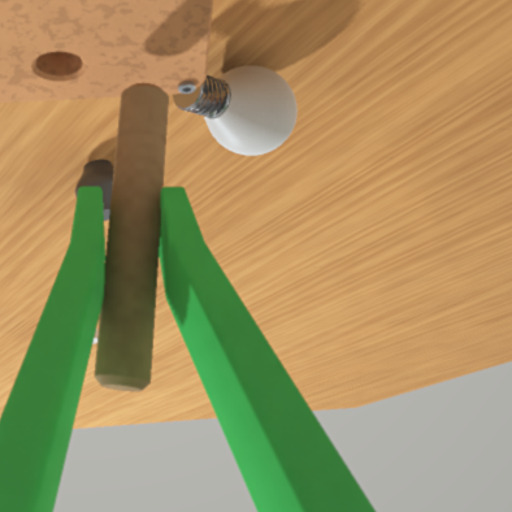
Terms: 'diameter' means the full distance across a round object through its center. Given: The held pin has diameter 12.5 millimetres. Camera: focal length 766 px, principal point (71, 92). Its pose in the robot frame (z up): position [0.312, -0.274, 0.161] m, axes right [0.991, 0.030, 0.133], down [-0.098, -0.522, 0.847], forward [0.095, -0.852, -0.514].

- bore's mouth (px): (59, 66)
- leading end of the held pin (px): (145, 91)
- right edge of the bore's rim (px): (82, 66)
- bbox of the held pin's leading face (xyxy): [128, 82, 162, 99]
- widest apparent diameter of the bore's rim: 47 px
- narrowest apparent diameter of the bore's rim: 25 px
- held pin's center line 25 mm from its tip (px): (138, 180)
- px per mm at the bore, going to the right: 3.7
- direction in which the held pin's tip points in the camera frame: [0.11, -0.88, 0.46]
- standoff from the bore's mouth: 8 mm
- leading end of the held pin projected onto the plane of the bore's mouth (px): (144, 64)

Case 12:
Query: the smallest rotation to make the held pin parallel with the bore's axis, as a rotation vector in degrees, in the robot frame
[-3, 6, 0]

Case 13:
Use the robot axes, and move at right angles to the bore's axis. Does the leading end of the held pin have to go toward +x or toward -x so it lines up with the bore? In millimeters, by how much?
22 mm -x

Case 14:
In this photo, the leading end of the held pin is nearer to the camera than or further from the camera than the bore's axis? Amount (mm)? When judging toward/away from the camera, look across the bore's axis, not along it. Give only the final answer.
0 mm

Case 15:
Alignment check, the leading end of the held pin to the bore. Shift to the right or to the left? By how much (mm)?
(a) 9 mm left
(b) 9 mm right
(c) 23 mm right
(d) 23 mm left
d

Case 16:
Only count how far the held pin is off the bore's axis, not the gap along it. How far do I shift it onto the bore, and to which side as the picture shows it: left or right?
23 mm to the left

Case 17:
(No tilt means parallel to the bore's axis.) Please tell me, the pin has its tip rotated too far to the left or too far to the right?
Too far to the right.

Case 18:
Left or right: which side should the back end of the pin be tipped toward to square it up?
Right

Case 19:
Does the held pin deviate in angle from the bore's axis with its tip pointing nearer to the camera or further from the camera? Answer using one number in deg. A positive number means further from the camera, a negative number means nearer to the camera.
-2.8
